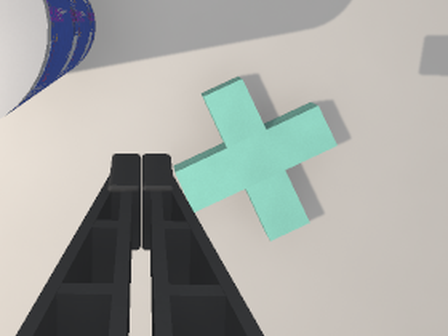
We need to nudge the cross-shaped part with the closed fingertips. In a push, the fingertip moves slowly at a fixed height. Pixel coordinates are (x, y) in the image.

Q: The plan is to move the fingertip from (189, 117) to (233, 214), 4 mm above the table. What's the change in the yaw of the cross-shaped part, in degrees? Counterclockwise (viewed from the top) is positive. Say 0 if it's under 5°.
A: 45
